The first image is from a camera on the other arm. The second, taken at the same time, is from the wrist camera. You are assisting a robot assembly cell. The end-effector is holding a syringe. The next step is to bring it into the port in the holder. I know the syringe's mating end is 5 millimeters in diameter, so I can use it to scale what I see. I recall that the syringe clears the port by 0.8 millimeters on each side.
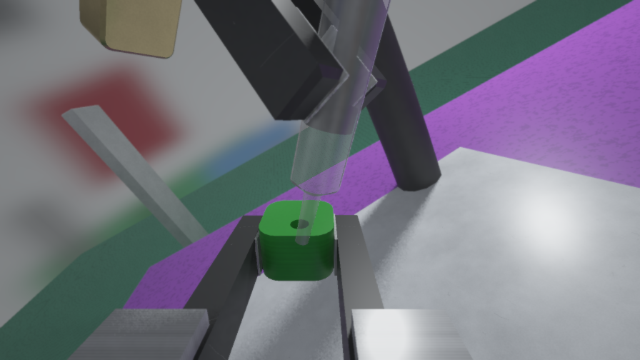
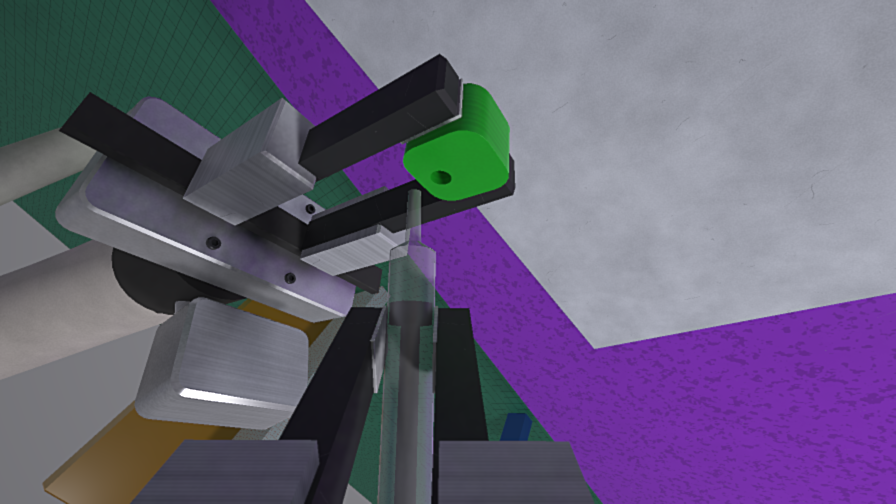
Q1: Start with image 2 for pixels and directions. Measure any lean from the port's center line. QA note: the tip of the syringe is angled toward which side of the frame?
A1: Left
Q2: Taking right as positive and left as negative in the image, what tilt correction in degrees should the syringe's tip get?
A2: 6.8°
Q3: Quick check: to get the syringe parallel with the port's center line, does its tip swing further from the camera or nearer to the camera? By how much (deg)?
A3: Further, 11.0°
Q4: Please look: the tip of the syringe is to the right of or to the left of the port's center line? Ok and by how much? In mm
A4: Left, 7.3 mm
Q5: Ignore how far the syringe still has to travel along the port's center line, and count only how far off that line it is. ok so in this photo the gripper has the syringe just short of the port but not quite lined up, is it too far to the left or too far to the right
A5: too far to the left
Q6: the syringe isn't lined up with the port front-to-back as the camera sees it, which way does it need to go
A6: forward, toward the camera
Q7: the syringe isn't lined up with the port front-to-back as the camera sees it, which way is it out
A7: back, away from the camera
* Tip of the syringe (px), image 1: x=301, y=241
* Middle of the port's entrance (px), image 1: x=299, y=224
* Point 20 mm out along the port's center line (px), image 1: x=297, y=169
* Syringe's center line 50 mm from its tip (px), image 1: x=341, y=66
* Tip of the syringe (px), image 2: x=414, y=192
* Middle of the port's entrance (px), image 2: x=440, y=177
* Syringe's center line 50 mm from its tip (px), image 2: x=409, y=354
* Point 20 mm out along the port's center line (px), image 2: x=433, y=234
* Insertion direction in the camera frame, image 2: [0.10, -0.88, 0.47]
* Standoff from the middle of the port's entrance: 0.6 mm
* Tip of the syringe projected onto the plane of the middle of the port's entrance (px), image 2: x=414, y=190
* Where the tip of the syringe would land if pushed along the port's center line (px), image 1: x=301, y=242
